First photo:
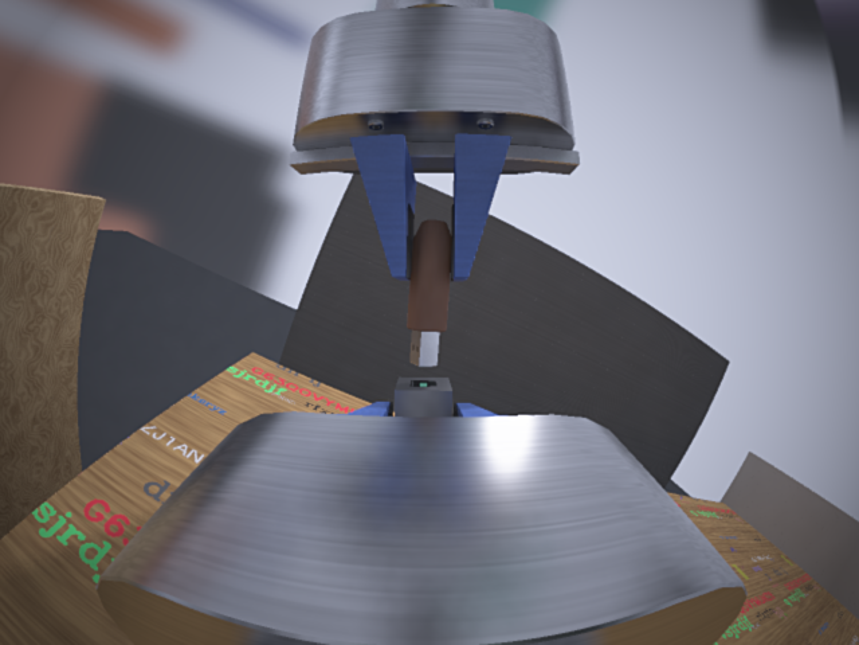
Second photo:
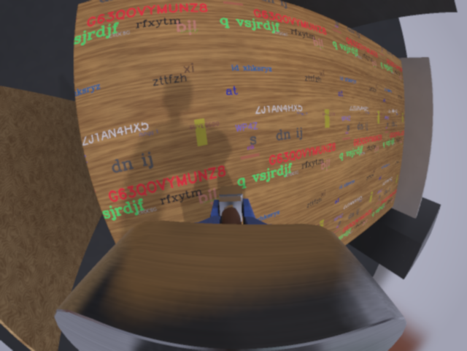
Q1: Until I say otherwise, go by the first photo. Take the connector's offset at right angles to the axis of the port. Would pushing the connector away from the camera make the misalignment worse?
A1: Yes

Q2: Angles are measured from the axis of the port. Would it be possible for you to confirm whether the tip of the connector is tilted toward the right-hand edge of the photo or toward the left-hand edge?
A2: It is tilted toward the left-hand edge.

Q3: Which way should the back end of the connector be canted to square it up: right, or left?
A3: It should be canted left.
